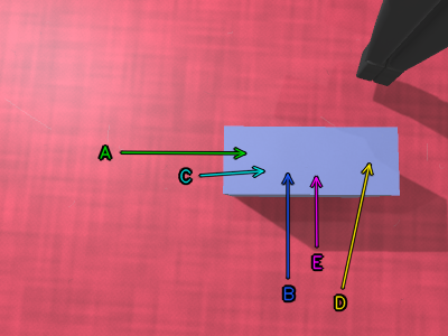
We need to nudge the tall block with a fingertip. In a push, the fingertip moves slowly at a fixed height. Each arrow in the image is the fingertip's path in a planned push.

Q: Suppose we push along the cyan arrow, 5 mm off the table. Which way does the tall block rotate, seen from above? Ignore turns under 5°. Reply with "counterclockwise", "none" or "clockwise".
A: none
